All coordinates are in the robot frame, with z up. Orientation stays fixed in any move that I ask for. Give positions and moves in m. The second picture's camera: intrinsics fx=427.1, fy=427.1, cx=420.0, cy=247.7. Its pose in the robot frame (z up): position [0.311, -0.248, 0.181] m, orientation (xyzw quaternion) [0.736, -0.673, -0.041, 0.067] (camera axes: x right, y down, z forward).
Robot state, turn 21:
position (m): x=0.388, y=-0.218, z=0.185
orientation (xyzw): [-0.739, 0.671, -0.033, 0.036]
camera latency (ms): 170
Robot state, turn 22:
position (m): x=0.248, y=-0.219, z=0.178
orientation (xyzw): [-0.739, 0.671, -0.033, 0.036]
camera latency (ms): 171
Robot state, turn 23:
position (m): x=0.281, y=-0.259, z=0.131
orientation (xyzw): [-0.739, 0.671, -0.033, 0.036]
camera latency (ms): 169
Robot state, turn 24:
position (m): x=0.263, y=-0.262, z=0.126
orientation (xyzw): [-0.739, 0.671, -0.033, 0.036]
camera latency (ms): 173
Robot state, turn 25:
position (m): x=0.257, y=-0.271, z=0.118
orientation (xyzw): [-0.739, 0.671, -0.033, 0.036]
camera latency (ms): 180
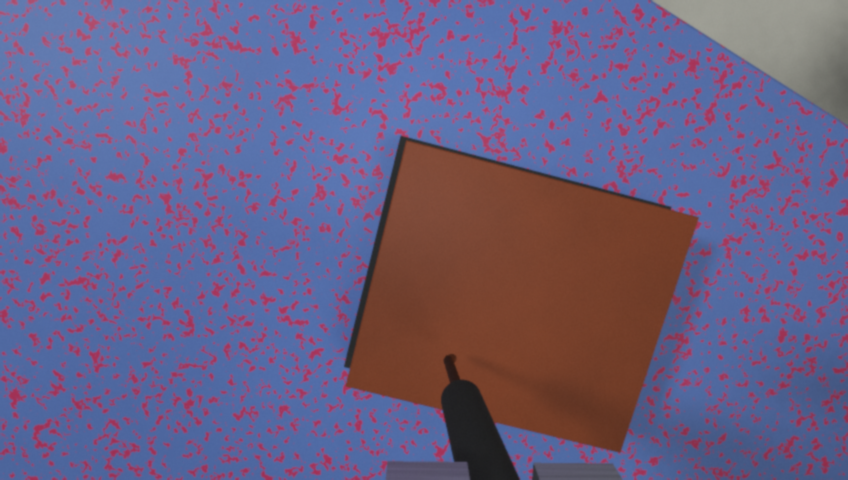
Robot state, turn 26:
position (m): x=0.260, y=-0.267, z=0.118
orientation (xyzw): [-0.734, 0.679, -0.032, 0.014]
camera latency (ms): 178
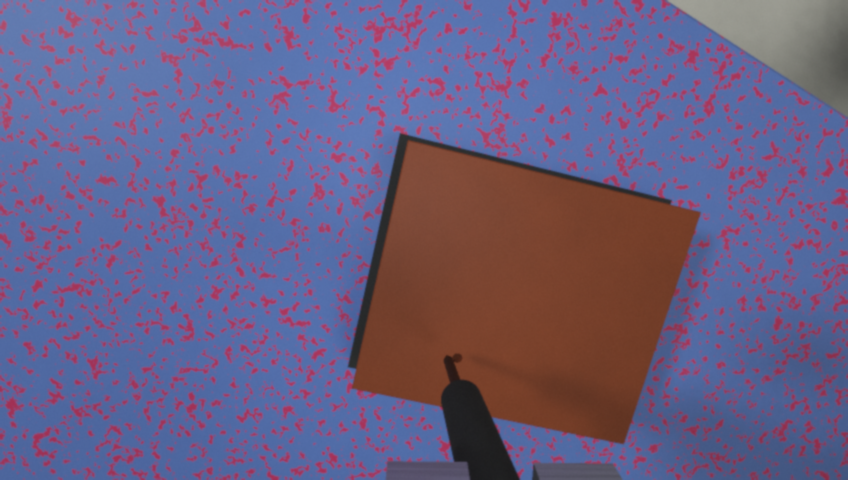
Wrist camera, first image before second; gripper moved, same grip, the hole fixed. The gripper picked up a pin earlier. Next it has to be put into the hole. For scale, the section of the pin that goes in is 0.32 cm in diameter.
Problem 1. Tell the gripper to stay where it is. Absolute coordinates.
x=0.260, y=-0.267, z=0.118
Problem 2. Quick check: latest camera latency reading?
178 ms
